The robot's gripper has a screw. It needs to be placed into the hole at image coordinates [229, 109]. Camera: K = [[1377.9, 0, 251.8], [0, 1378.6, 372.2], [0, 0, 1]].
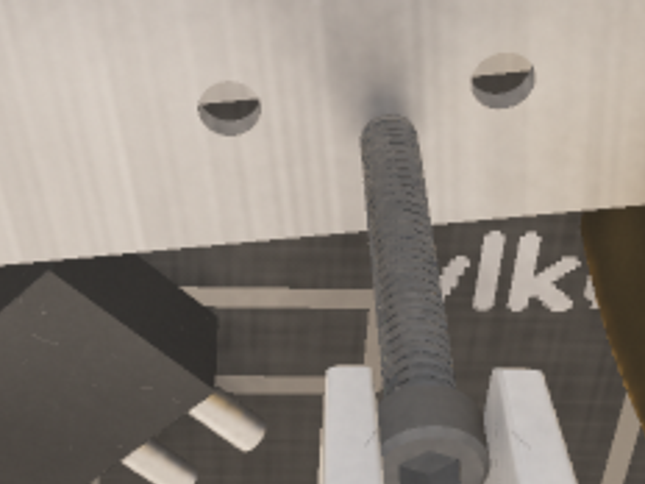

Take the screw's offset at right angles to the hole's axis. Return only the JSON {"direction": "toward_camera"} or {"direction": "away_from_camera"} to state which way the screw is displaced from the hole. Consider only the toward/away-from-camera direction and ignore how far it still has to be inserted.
{"direction": "away_from_camera"}
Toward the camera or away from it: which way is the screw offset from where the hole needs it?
Away
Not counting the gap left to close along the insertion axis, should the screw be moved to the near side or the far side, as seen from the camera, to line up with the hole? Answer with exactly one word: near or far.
near
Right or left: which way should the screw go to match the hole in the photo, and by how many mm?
Left, 13.1 mm
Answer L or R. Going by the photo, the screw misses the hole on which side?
R
